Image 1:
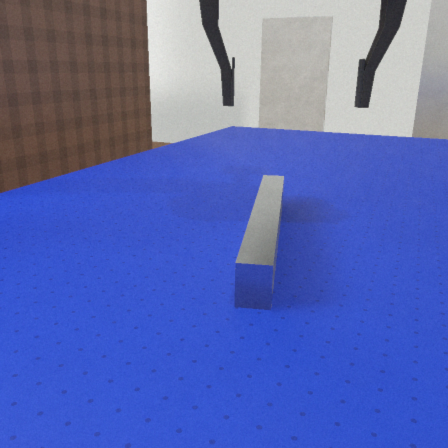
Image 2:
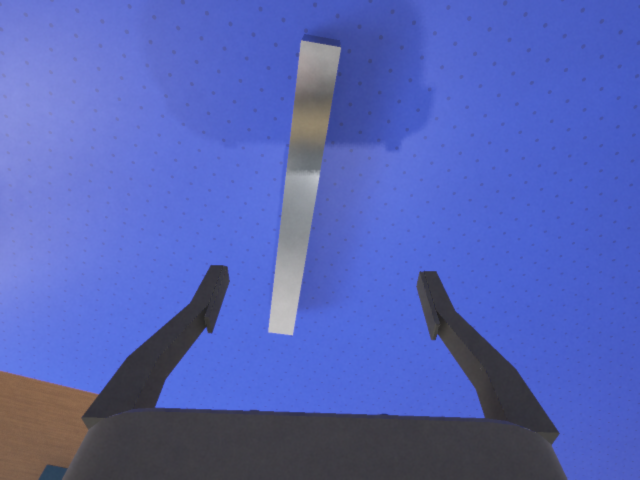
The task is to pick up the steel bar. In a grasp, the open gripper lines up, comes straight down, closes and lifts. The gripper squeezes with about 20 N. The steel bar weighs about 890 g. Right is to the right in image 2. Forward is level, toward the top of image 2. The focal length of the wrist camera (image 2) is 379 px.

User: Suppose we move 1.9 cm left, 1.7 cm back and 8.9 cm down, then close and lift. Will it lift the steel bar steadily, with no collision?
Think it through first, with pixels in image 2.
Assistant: Open fingertips: (233, 209) and (362, 213)
Their height above the table: 0.9 cm
Way in: clear.
The fingers overlap it by 1.7 cm from their tips.
Width at the pads: 2.1 cm
Once gripped, the pads press on it about 10° from head-on.
Weight: about 890 g
Center of mass: (297, 213), 0.0 cm horizontally from the middle of where it's gripped
The pads can hold that.
Answer: Yes

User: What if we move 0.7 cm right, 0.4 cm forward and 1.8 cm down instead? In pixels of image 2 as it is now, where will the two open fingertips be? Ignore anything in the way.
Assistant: (249, 243) and (426, 248)
